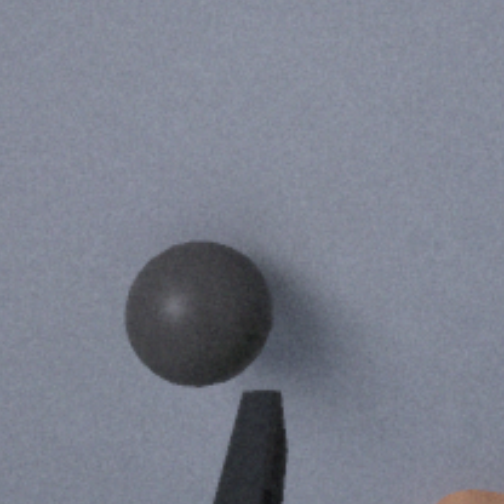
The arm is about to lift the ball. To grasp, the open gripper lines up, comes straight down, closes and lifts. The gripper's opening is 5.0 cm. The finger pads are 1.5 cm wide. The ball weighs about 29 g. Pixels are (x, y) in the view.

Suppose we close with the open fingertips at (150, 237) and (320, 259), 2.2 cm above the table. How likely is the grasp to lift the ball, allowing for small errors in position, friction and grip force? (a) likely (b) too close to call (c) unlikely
c
